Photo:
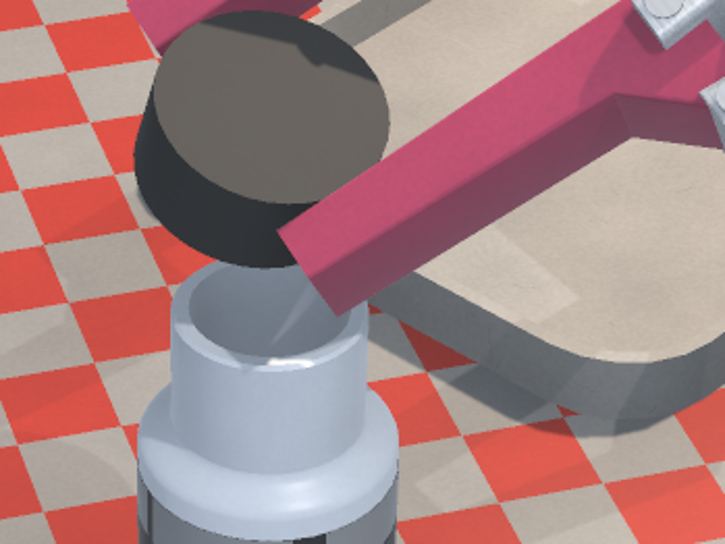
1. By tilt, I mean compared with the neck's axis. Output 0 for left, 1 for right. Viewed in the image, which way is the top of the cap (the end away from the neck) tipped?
1
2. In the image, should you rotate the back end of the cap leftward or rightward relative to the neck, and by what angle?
Leftward, 12°
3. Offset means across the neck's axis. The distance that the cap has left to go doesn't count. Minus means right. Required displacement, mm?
-2.8 mm
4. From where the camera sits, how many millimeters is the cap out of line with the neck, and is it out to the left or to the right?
2.8 mm, to the left
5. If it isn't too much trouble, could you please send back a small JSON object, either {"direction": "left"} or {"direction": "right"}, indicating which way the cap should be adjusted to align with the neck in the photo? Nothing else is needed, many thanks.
{"direction": "right"}
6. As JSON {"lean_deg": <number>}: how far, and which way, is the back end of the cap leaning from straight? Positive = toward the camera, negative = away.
{"lean_deg": 19}
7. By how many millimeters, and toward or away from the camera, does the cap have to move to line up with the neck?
5.1 mm toward the camera.
